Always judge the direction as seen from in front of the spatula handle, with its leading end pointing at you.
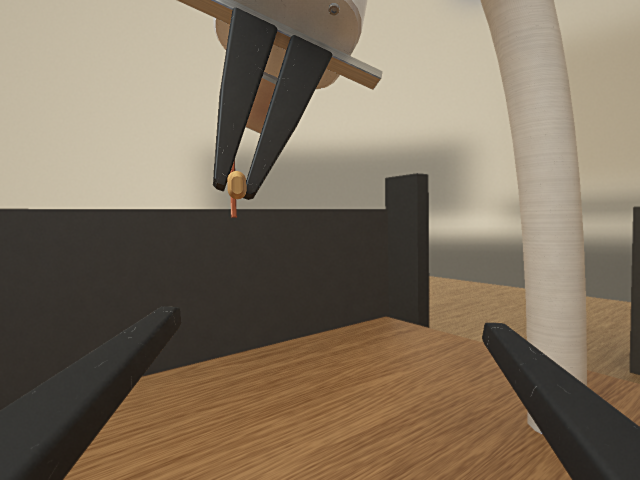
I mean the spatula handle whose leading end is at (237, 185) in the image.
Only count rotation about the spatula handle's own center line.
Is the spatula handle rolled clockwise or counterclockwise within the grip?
Counterclockwise
